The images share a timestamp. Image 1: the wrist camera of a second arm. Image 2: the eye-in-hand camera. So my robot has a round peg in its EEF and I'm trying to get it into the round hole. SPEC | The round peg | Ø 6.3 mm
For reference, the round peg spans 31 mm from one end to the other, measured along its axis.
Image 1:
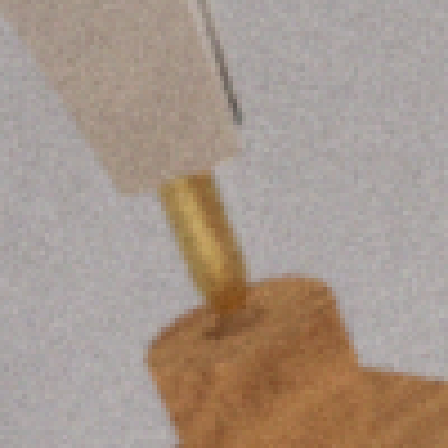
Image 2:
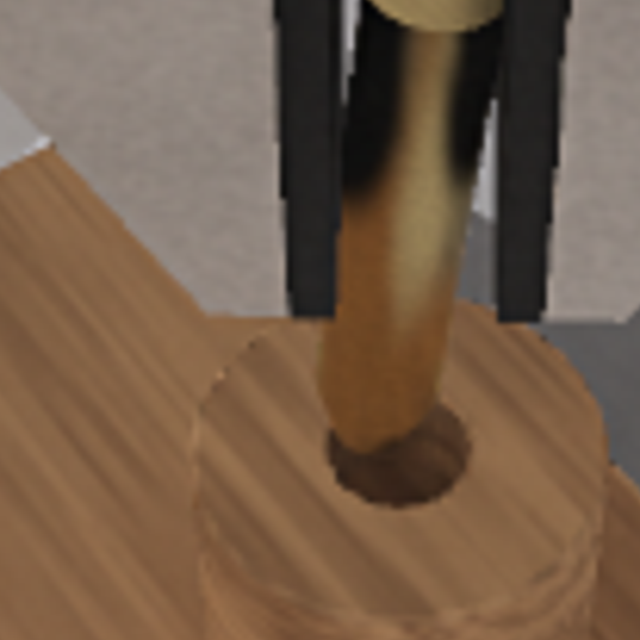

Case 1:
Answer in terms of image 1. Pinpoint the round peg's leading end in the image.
(232,307)
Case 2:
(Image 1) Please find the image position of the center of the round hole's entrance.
(236,321)
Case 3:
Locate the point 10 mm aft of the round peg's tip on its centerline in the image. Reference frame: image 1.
(199,223)
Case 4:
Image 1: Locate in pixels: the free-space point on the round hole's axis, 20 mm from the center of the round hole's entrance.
(169,156)
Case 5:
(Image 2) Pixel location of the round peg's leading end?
(370,425)
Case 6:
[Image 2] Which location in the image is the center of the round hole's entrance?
(399,446)
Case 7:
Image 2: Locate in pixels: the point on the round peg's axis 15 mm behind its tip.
(400,228)
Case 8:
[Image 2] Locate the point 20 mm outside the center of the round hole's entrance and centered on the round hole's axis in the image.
(401,179)
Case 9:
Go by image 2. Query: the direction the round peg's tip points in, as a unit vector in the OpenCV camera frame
[-0.09, 0.62, 0.78]
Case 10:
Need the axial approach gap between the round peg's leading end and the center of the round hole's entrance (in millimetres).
2.2 mm
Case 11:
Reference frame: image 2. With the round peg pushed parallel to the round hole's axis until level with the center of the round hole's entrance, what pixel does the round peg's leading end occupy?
(370,451)
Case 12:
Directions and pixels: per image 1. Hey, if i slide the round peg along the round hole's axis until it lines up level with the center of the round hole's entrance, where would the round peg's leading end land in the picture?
(239,325)
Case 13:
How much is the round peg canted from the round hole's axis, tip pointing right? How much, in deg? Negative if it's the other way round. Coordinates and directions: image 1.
-1
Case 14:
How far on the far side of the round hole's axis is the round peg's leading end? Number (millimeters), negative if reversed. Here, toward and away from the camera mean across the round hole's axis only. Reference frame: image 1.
-1.5
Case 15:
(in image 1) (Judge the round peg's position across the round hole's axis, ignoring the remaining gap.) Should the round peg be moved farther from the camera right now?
Yes
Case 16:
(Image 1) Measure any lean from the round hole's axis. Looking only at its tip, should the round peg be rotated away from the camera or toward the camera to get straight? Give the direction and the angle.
Away from the camera, 5°
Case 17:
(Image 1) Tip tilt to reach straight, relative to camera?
5° away from the camera.
